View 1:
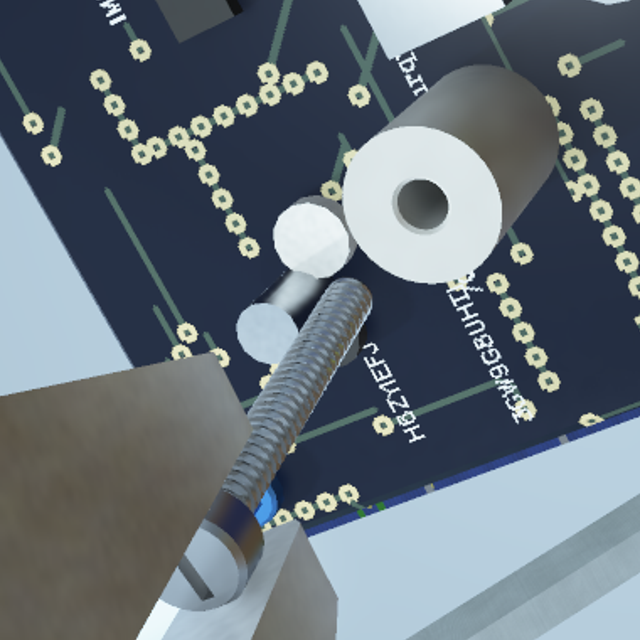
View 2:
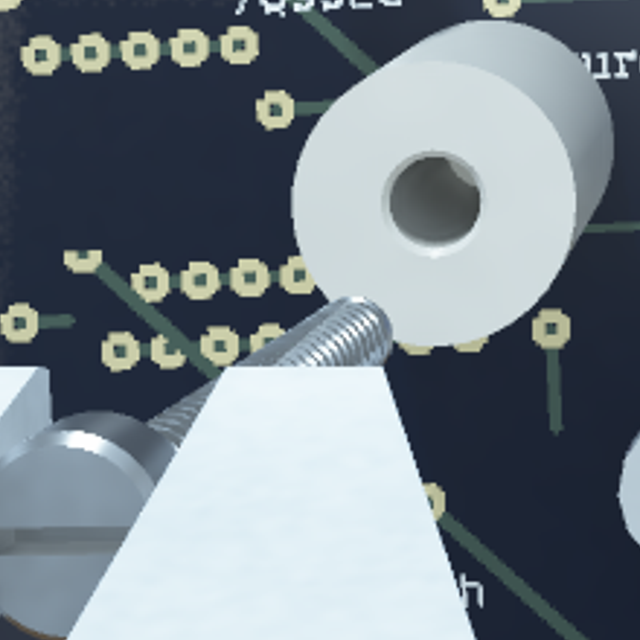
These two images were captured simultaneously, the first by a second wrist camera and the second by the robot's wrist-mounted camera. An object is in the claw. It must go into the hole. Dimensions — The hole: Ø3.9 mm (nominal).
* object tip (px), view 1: [350, 296]
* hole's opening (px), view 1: [421, 205]
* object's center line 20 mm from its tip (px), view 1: [221, 509]
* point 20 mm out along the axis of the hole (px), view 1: [308, 325]
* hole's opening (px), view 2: [433, 203]
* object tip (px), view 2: [355, 336]
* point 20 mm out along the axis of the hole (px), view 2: [338, 305]
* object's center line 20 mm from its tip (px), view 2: [127, 496]
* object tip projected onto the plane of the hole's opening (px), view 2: [435, 244]
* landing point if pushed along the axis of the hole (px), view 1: [441, 197]
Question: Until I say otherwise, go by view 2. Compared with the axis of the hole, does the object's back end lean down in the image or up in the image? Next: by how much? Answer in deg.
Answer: down, 0.2°
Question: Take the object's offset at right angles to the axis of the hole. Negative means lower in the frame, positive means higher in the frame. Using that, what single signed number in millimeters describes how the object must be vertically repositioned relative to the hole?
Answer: +1.7 mm
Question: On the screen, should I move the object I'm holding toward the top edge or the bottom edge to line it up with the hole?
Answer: top
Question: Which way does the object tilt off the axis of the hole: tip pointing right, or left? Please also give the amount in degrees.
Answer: right, 7.5°
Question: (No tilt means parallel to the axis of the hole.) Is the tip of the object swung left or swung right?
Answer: It's swung right.
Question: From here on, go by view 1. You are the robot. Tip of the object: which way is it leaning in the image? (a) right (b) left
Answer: b
